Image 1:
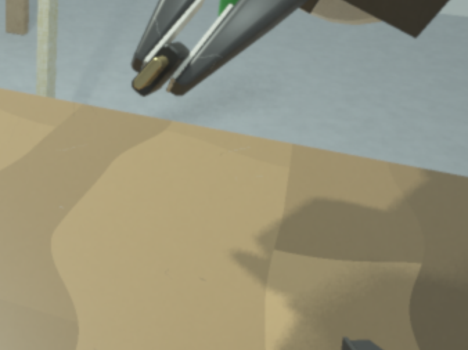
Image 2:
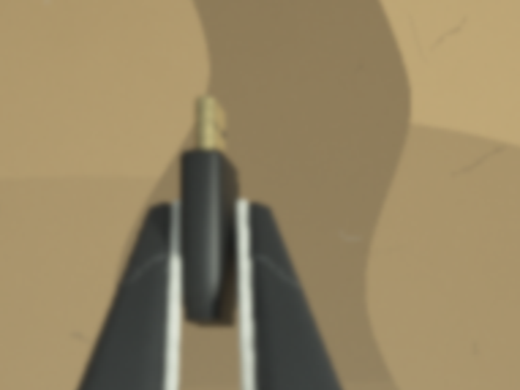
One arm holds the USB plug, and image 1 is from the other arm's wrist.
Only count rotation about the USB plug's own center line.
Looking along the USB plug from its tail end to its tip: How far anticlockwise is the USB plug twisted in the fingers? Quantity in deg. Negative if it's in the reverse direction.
12
